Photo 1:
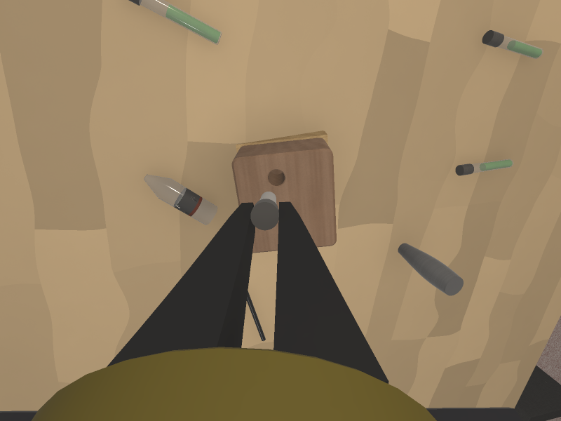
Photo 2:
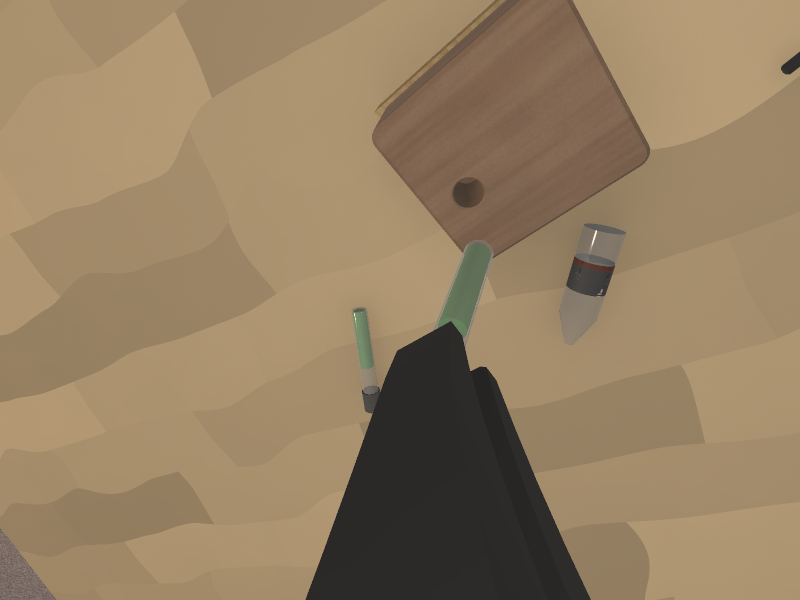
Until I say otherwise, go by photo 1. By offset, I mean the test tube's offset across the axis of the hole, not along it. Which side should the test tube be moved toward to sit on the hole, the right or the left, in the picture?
right
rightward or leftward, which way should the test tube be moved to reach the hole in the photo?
rightward
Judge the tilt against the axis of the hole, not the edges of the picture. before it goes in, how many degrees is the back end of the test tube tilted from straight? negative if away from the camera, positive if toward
+16°
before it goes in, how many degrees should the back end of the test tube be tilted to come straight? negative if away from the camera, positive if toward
-16°
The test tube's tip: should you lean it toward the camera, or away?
toward
